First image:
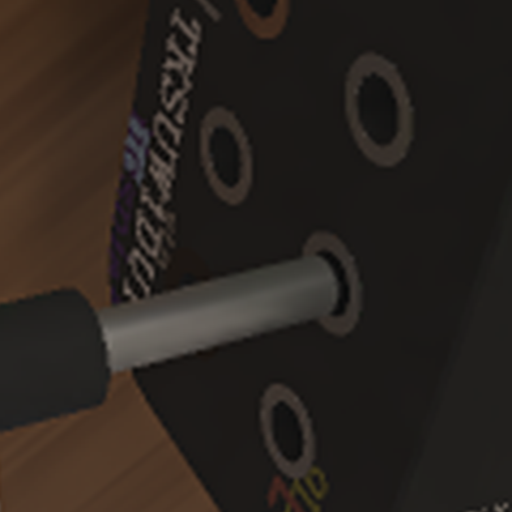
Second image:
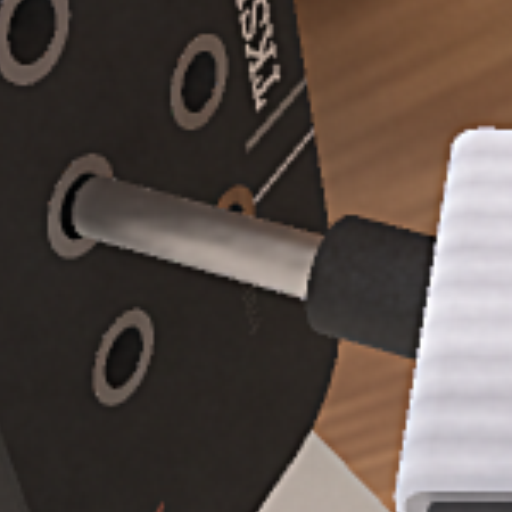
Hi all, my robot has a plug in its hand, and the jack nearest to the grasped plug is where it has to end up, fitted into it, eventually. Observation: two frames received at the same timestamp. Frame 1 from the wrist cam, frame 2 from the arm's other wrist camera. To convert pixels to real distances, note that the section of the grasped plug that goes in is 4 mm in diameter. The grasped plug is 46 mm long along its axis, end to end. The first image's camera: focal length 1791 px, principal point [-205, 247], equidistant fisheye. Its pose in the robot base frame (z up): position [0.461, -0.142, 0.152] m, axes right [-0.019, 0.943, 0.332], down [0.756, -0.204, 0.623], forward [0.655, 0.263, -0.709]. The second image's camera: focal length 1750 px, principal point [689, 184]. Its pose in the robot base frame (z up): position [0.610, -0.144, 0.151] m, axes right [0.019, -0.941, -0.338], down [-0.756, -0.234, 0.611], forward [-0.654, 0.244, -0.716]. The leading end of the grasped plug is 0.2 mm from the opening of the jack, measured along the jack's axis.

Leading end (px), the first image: [327, 283]
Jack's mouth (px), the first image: [330, 283]
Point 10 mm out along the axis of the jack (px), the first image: [198, 317]
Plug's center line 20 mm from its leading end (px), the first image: [51, 354]
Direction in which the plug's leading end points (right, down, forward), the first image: [0.94, -0.21, 0.26]
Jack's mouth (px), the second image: [81, 205]
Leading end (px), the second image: [84, 203]
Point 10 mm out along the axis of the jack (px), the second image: [219, 244]
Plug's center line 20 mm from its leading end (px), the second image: [366, 281]
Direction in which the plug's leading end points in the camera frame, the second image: [-0.94, -0.23, 0.25]
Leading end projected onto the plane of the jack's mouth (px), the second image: [82, 203]
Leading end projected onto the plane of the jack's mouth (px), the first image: [329, 282]
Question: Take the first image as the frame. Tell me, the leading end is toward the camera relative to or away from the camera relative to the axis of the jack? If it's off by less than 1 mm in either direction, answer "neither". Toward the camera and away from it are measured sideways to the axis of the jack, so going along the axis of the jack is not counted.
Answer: neither
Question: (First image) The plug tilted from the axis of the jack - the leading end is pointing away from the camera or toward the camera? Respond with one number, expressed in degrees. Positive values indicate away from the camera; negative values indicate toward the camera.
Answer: 0.0
